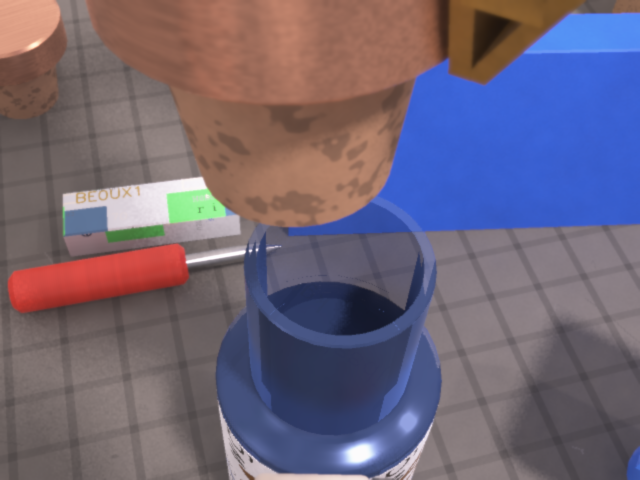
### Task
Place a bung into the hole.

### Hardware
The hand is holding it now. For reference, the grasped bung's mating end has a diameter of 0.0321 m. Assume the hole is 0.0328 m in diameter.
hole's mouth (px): (340, 261)
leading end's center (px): (295, 157)
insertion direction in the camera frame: [-0.04, 0.59, 0.81]

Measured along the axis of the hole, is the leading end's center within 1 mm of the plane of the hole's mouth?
no
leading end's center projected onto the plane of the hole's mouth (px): (292, 320)
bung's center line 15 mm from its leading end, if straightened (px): (297, 76)

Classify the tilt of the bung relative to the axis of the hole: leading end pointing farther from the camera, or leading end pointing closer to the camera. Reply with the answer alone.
closer

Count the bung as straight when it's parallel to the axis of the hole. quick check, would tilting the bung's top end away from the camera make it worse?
yes

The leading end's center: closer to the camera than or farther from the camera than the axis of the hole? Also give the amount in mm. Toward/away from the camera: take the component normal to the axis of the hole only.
14.0 mm closer
